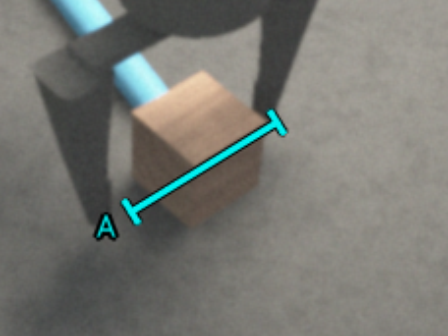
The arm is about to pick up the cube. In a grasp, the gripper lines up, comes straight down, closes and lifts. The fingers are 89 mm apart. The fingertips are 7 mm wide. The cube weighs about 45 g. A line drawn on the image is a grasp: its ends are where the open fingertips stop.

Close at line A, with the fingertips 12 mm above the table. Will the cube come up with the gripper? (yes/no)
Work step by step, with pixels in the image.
Open fingertips: (131, 211) and (276, 122)
Way in: clear.
The fingers overlap it by 30 mm from their tips.
Width at the pads: 41 mm
Once gripped, the pads press on it head-on.
Weight: about 45 g
Center of mass: (196, 149), 4 mm horizontally from the middle of where it's gripped
The pads can hold that.
Answer: yes
